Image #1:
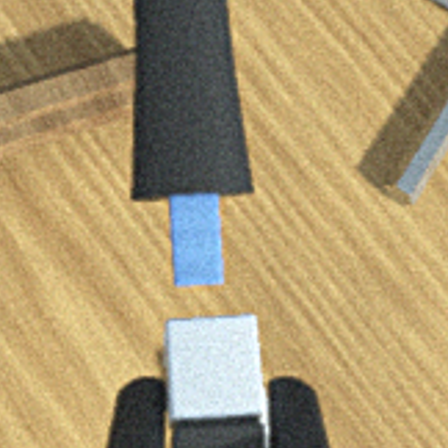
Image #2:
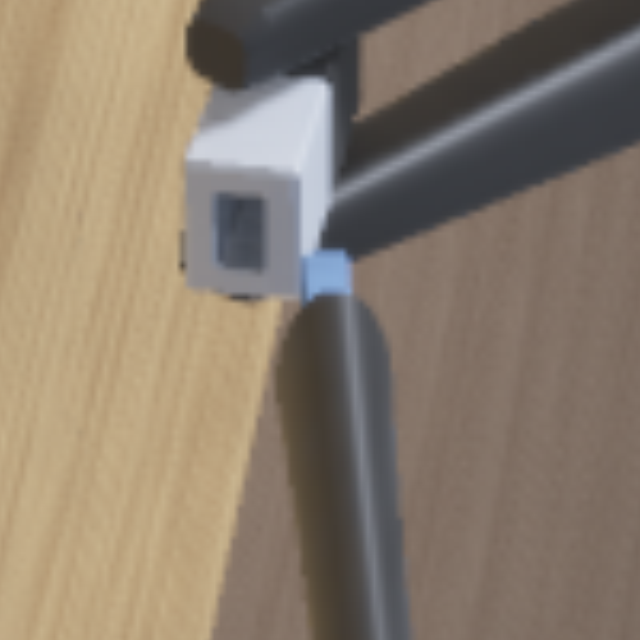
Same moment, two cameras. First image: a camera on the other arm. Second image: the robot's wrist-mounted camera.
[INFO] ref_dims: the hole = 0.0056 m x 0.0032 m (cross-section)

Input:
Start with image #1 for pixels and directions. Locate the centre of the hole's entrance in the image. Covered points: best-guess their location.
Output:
[208, 324]

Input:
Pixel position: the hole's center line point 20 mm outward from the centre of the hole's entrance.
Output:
[195, 154]

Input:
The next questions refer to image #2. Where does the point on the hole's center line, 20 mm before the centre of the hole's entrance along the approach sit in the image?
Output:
[170, 436]

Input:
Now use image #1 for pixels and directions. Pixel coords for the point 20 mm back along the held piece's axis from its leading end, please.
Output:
[186, 101]

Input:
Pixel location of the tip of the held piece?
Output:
[198, 284]

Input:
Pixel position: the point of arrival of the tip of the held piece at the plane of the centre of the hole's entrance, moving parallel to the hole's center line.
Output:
[200, 311]

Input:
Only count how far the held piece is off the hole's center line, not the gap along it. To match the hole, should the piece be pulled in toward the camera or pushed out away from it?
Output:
Pushed out

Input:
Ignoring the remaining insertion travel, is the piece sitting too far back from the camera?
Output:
No.

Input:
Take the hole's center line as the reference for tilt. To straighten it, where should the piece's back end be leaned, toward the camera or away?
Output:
It should be leaned away from the camera.

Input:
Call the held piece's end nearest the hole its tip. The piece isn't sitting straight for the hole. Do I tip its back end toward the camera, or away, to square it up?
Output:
Away

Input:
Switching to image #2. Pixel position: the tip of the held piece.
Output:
[323, 286]

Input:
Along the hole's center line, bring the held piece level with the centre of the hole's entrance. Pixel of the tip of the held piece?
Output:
[331, 259]

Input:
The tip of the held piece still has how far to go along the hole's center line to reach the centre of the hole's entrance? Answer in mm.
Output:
2.9 mm

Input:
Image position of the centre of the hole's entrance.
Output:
[240, 234]

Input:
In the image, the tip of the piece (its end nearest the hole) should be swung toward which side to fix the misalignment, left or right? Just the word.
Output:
right

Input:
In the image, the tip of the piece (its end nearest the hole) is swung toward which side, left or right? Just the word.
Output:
left
